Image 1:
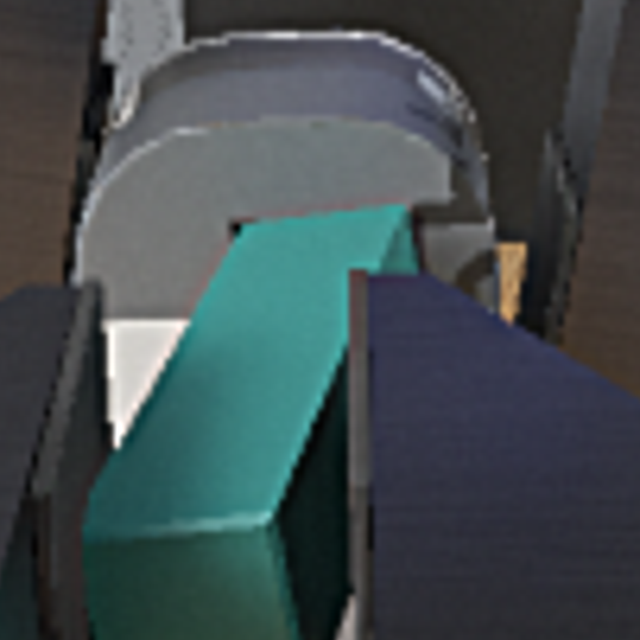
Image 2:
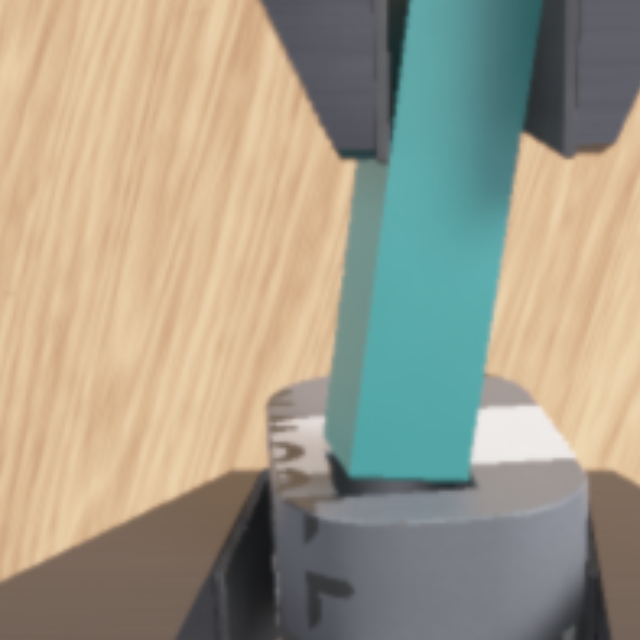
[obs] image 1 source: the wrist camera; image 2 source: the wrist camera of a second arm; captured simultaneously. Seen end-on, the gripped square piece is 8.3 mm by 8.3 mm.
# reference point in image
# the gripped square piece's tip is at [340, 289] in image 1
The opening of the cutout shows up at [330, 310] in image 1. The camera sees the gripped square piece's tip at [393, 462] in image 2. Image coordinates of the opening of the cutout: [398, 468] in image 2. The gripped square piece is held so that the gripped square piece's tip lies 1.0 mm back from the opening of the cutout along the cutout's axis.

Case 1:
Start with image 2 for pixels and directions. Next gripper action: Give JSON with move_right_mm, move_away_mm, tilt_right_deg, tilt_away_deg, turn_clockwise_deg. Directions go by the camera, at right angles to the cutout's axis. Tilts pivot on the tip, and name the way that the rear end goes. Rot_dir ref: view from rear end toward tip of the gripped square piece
{"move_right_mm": 0.4, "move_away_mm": 1.5, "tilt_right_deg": -9, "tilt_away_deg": -2, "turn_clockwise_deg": 8}
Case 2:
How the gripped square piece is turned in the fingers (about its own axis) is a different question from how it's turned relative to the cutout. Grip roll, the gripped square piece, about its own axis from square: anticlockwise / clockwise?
Anticlockwise
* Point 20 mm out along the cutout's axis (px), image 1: [328, 463]
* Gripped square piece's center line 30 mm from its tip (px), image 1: [225, 544]
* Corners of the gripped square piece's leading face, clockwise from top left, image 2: [321, 440], [433, 445], [467, 484], [348, 480]
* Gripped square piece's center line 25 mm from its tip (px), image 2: [444, 92]
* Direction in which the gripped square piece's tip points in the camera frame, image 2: [-0.15, 0.94, 0.30]
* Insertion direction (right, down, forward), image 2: [0.00, 0.94, 0.35]
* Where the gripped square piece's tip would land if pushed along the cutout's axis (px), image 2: [393, 476]
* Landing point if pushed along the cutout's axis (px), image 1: [340, 282]
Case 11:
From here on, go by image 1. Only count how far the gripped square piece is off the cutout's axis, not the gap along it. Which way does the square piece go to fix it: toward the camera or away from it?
Away from the camera, 1 mm.
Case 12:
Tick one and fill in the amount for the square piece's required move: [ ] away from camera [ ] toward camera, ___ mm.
Away from camera, 1 mm
